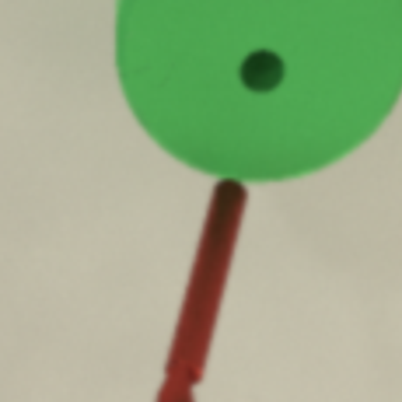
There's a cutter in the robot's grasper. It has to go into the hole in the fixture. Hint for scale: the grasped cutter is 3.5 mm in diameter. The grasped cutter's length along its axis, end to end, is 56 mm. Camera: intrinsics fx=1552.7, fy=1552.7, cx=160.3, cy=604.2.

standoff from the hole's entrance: 2 mm
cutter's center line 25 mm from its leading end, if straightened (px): x=245, y=340
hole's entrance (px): x=262, y=71
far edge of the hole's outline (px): x=264, y=92
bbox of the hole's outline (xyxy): [239, 49, 285, 93]
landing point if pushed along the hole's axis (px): x=230, y=179
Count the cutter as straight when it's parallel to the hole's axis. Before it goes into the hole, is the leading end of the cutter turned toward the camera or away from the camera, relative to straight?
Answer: toward
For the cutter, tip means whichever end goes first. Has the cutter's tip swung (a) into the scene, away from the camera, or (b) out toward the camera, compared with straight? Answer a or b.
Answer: b
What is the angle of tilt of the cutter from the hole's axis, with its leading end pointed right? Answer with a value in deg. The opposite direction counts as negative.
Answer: 14
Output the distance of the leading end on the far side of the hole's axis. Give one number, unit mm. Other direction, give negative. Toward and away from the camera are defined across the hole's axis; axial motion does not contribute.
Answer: 11
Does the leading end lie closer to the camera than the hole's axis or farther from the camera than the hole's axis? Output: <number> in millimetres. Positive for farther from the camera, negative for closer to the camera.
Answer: 11
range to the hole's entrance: 15.3 cm
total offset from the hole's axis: 11 mm
